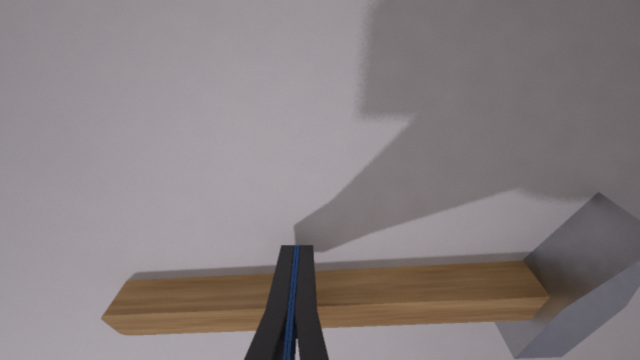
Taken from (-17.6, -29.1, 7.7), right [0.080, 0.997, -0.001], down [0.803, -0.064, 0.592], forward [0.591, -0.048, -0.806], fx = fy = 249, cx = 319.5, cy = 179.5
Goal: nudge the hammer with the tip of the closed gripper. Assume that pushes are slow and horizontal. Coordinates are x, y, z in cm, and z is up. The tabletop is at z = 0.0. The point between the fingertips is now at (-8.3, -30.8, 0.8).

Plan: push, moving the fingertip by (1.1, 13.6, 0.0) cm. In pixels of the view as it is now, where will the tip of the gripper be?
(603, 258)

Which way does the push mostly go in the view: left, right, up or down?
right

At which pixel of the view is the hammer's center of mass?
(522, 298)

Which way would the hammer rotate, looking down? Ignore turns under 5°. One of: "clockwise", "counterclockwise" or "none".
clockwise

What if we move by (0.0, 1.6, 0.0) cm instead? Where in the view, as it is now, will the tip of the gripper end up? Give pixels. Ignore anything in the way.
(334, 256)
